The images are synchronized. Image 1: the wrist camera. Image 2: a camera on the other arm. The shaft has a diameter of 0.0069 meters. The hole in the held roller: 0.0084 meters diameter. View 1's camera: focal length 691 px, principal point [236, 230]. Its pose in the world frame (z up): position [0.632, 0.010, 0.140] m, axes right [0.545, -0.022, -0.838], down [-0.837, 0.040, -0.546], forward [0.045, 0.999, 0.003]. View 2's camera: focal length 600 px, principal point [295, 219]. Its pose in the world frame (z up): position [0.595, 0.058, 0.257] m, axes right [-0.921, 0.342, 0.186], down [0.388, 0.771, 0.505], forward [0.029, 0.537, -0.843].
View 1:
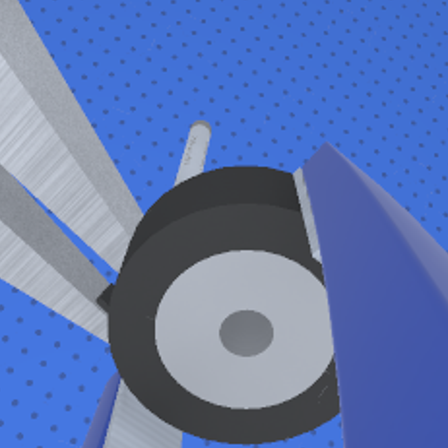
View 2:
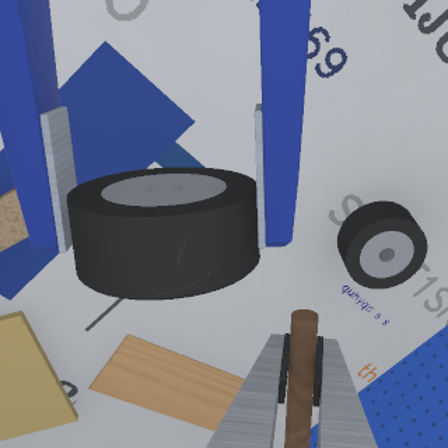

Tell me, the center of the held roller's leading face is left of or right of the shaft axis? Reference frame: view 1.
right

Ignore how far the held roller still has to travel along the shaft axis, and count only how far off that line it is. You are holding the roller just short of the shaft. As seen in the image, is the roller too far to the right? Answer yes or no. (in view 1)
Yes

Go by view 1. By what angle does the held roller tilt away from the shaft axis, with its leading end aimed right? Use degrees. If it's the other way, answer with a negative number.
-1

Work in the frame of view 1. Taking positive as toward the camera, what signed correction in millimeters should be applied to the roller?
-28.5 mm

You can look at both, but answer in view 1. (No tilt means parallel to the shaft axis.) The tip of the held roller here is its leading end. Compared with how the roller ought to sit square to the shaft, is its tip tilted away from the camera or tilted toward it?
Away from the camera
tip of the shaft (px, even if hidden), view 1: [145, 350]
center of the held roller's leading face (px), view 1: [245, 278]
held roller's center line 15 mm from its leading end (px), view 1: [246, 321]
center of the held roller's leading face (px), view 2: [171, 262]
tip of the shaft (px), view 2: [304, 315]
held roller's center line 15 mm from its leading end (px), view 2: [166, 203]
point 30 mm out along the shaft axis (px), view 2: [311, 200]
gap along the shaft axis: 12.9 mm
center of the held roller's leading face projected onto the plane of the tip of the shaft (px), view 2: [171, 310]
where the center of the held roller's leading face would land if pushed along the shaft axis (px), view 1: [246, 246]

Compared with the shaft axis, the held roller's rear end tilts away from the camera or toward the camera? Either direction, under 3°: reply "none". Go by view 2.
none
